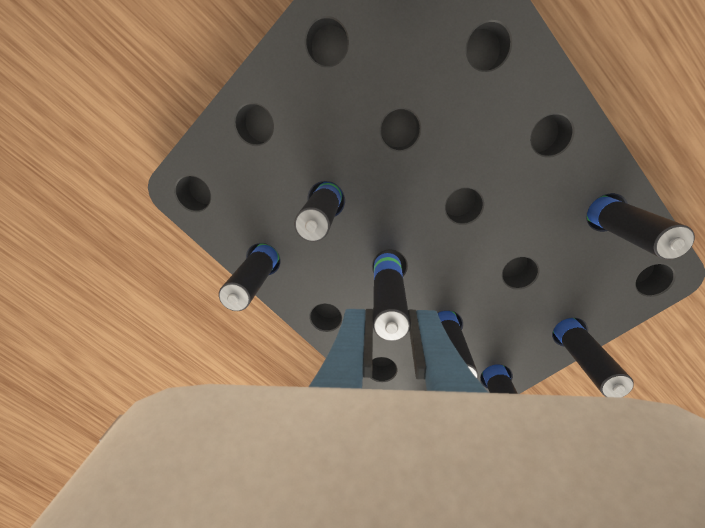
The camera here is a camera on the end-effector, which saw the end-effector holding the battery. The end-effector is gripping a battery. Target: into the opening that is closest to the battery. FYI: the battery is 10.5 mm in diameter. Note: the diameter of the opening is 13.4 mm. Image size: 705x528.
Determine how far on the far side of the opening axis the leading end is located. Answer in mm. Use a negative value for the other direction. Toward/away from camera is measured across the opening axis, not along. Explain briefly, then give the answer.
Leading end at [387, 265], opening at [389, 266]
Gap along the axis ≈ 2.6 mm
Pushed straight in, it lands at [387, 262]
Its miss has a component of 3.8 px to the near side
Scale that way ≈ 2.3 px/mm
Offset = 3.8 / 2.3 = 1.7 mm
=> -1.7
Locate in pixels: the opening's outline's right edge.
[406, 265]
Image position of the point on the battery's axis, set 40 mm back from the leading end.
[391, 318]
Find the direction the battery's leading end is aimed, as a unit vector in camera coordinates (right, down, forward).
[0.06, -0.39, 0.92]
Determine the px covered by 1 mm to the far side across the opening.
2.3
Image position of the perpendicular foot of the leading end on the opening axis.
[390, 268]
